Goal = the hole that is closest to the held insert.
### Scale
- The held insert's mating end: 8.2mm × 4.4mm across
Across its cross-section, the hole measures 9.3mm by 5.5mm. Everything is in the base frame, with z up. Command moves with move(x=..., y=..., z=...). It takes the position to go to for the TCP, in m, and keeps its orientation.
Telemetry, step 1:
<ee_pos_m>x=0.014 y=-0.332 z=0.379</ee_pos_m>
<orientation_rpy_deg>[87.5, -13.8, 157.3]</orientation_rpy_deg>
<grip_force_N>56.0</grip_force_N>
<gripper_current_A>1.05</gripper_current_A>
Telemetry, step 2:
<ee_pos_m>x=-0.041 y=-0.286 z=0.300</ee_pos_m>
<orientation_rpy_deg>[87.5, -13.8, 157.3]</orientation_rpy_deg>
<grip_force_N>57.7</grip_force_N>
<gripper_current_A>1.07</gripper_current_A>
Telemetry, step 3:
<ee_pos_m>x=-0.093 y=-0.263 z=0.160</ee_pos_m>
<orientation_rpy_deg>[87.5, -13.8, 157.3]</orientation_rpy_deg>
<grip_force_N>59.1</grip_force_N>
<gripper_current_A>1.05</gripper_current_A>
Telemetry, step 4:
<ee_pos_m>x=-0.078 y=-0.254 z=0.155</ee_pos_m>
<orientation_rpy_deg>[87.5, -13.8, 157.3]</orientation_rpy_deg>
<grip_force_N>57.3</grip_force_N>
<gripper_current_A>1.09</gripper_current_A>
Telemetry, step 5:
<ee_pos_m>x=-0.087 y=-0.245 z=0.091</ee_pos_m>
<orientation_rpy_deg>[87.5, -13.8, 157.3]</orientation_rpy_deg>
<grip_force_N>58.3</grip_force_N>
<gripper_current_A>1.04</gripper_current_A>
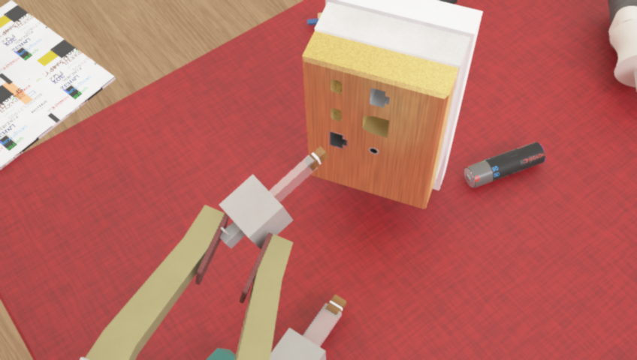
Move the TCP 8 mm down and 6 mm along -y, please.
move(x=-0.087, y=-0.251, z=0.083)

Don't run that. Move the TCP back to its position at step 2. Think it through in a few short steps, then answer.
Now at x=-0.087 y=-0.245 z=0.091
Move by x=0.046 y=-0.041 z=0.209
x: -0.087 + 0.046 = -0.041
y: -0.245 - 0.041 = -0.286
z: 0.091 + 0.209 = 0.300
Answer: move(x=-0.041, y=-0.286, z=0.300)
